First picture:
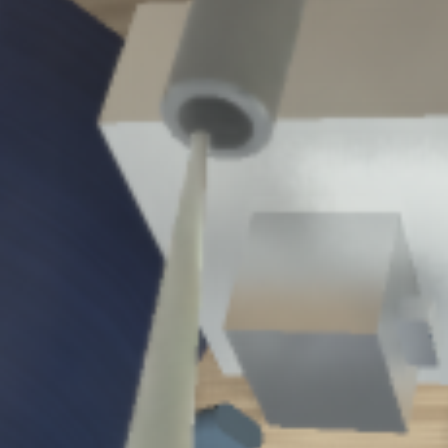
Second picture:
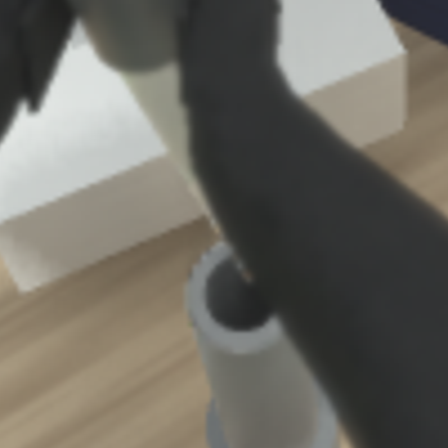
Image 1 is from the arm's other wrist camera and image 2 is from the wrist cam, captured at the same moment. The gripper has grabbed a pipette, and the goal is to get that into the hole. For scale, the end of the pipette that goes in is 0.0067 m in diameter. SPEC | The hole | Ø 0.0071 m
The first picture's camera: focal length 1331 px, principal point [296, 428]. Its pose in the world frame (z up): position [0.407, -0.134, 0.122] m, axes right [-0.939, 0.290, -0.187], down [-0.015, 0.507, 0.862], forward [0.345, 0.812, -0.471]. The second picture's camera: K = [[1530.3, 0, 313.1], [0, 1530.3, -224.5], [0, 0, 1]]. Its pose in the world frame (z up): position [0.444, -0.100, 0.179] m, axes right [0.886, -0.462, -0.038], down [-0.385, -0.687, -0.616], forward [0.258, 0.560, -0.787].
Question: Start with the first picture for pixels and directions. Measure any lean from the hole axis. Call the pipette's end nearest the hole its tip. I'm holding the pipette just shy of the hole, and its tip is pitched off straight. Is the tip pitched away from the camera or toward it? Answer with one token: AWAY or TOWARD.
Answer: TOWARD
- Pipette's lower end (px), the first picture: [201, 135]
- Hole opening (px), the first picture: [215, 123]
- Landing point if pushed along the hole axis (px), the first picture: [202, 128]
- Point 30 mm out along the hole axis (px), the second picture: [213, 150]
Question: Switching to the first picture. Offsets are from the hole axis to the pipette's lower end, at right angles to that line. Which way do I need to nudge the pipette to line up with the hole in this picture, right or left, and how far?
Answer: Right, 1 mm
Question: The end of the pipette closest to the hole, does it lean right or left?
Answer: It leans left.
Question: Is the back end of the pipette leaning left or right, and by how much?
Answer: Right, 7°
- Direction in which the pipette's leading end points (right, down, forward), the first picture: [0.08, -0.92, 0.39]
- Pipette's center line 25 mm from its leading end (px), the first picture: [168, 383]
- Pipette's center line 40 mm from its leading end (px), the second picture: [149, 33]
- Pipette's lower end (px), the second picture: [254, 275]
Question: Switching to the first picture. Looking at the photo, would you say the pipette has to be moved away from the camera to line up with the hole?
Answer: No
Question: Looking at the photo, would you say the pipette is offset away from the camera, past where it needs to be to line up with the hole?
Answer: Yes
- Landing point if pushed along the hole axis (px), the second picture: [255, 279]
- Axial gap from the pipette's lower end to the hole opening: 1 mm
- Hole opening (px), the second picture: [243, 292]
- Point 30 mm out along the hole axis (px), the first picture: [135, 406]
